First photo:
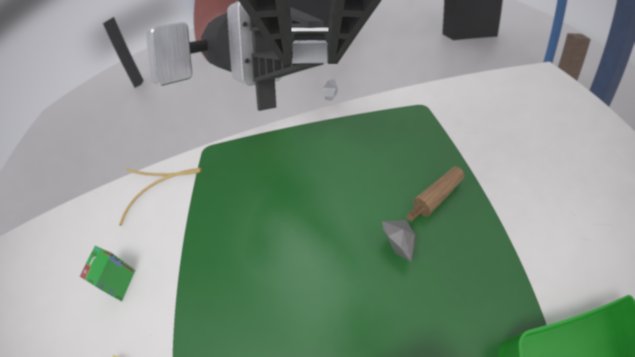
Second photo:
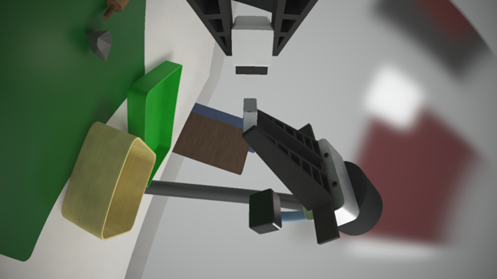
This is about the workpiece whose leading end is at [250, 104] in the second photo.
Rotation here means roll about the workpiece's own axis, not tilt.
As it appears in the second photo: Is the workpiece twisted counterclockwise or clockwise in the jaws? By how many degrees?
0°
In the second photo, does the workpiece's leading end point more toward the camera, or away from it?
toward
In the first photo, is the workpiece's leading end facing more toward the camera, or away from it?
away
